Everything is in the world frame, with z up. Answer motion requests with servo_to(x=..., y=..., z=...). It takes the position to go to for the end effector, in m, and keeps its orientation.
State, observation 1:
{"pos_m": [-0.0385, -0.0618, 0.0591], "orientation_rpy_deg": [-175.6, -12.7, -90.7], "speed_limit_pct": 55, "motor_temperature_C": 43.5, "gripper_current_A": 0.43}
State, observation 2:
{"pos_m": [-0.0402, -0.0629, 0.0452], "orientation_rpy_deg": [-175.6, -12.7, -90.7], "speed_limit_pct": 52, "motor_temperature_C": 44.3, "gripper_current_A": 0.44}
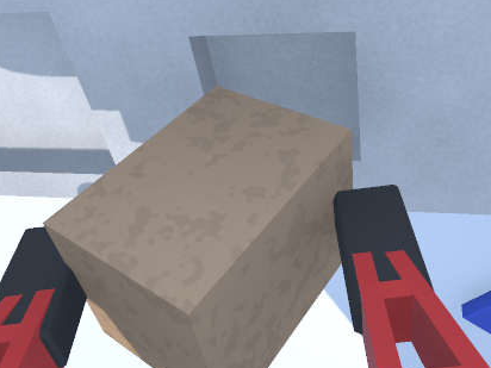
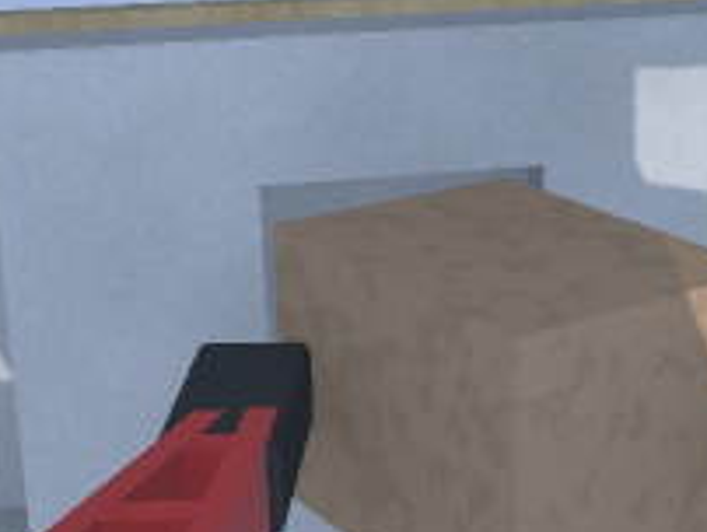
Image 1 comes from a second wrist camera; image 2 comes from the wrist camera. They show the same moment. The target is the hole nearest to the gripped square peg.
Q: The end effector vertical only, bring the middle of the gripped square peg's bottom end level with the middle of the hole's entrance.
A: servo_to(x=-0.0402, y=-0.0629, z=0.0314)
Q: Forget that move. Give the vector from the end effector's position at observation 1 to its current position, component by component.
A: [-0.0017, -0.0011, -0.0139]
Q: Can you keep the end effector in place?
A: servo_to(x=-0.0402, y=-0.0629, z=0.0452)
